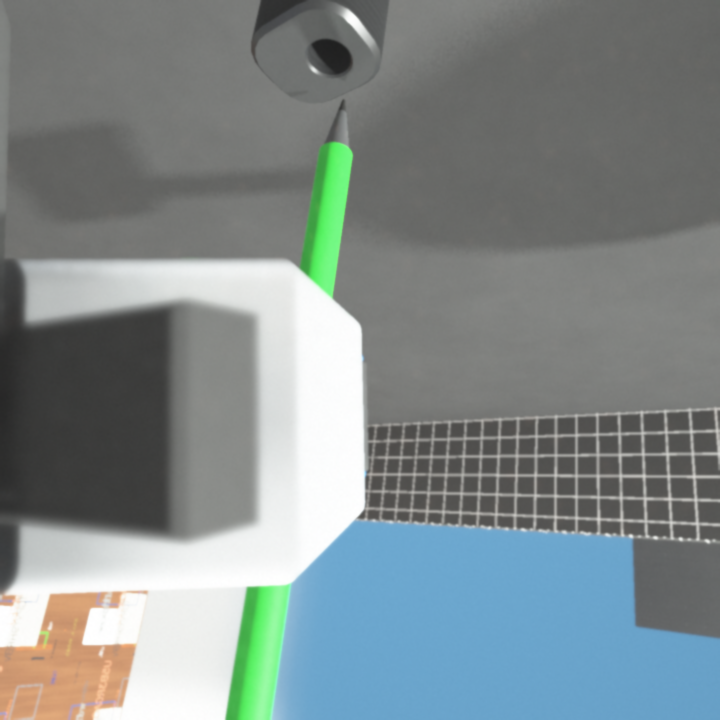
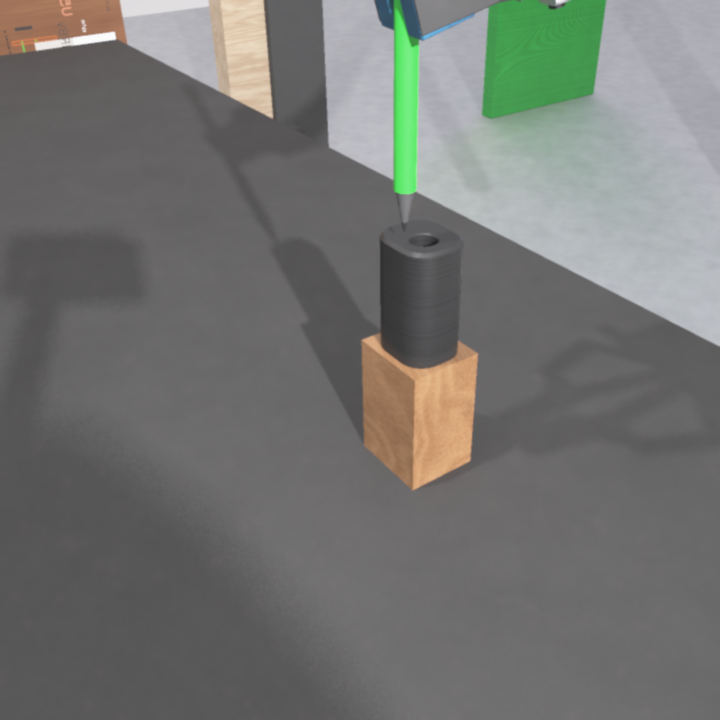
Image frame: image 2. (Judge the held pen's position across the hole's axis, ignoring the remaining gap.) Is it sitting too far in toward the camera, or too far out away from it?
Too far in toward the camera

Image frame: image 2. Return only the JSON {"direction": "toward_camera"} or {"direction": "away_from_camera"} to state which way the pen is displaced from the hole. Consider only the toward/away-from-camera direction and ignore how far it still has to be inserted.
{"direction": "toward_camera"}

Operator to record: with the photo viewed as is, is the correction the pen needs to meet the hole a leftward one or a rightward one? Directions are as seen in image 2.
Rightward

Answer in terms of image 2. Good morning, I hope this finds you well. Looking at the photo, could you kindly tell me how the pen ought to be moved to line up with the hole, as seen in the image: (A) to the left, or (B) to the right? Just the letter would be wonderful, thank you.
B
